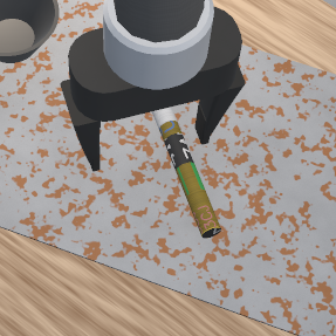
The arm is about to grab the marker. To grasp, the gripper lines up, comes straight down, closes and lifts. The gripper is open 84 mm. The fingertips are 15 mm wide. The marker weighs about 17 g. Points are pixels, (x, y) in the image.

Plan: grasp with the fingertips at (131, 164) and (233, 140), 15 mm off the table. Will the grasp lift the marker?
No
